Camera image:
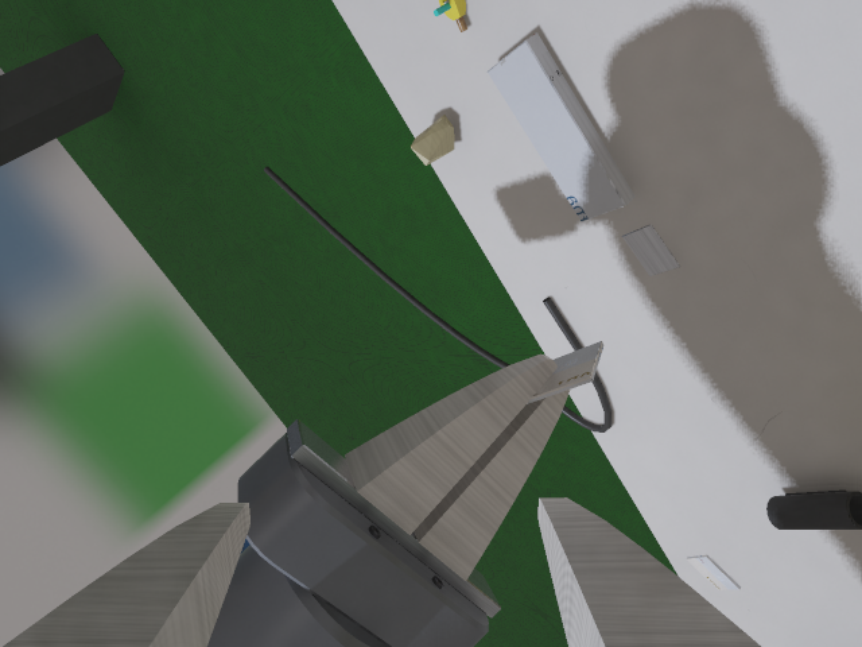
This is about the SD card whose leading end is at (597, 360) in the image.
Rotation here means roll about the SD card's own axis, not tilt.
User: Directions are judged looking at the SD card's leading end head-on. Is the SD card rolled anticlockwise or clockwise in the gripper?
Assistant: clockwise
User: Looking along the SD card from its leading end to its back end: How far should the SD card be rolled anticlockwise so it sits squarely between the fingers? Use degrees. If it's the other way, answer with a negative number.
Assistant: 12
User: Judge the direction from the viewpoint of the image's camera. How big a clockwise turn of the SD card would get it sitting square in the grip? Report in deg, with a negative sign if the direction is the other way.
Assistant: -12
